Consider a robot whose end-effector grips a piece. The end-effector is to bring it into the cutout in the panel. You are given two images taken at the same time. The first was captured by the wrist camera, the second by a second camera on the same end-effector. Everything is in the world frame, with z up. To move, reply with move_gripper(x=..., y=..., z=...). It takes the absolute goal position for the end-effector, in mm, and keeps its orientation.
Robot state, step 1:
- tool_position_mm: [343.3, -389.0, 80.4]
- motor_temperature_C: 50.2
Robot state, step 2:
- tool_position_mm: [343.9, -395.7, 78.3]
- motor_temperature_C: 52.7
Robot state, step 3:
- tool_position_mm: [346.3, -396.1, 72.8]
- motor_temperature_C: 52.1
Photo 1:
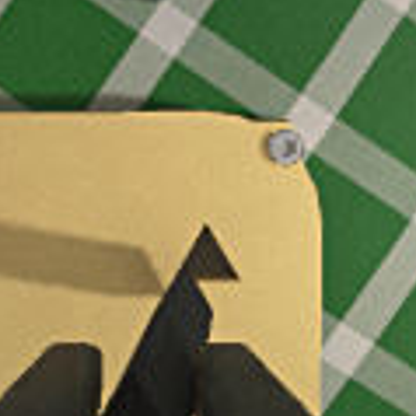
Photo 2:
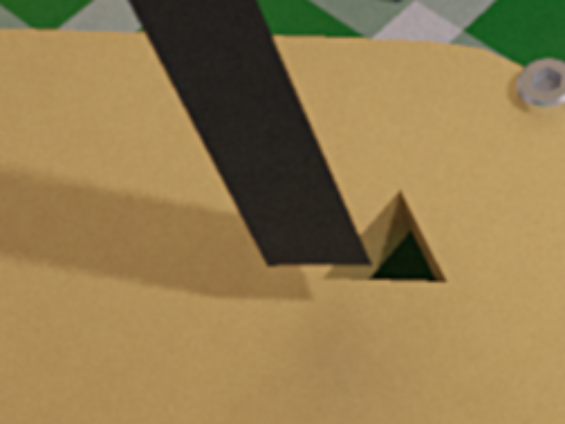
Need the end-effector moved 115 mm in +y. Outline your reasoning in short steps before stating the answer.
Now at [346.3, -396.1, 72.8]
Move by [0.0, 115.0, 0.0]
x: 346.3 + 0.0 = 346.3
y: -396.1 + 115.0 = -281.1
z: 72.8 + 0.0 = 72.8
=> move_gripper(x=346.3, y=-281.1, z=72.8)
